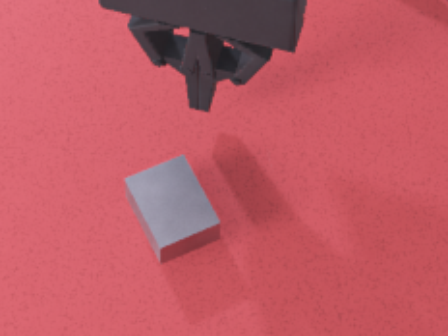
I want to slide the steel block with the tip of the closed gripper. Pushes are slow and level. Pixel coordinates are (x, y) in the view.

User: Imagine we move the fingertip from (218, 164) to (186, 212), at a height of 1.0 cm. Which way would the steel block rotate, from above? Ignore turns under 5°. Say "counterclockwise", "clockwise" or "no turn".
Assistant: clockwise
